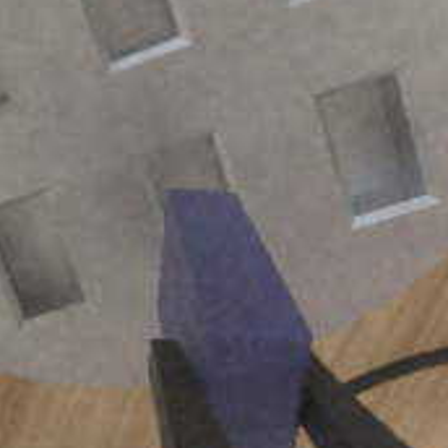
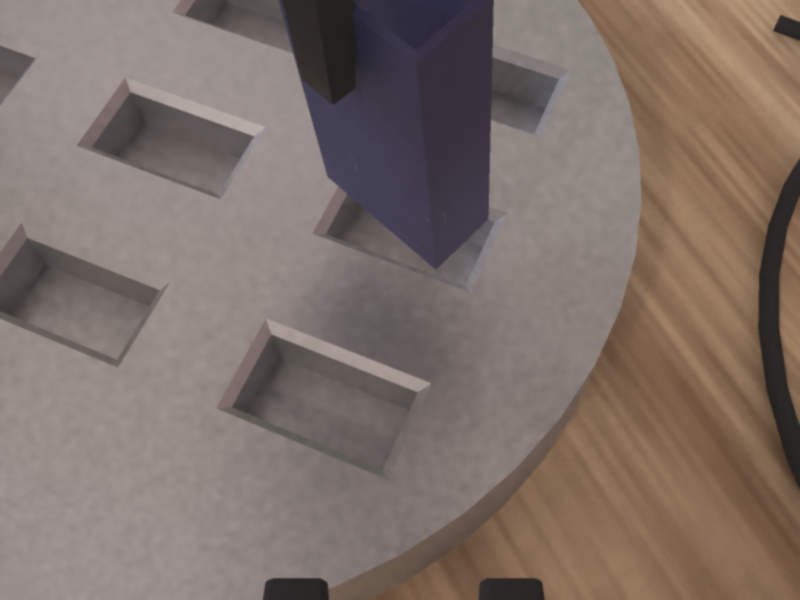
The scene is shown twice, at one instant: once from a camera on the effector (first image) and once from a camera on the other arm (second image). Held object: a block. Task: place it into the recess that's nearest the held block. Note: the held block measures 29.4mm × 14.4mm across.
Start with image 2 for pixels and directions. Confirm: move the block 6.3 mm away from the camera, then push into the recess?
No. Swing the block's tail end 4° right and 5° away from the camera, pivoting on its tip. Turn it 22° counterclockwise, as seen from its tail end. Then make that move, and guide it straight in.
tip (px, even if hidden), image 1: [194, 250]
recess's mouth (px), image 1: [199, 207]
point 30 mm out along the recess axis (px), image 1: [234, 255]
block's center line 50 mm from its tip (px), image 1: [232, 367]
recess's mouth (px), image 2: [410, 223]
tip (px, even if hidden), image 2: [407, 200]
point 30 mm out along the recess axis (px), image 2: [412, 136]
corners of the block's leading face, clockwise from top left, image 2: [335, 179], [380, 138], [481, 221], [435, 265]
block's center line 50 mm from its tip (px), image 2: [384, 36]
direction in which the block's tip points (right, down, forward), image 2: [0.07, 0.39, 0.92]
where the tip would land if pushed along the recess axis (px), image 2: [406, 248]
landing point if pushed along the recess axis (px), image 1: [177, 221]
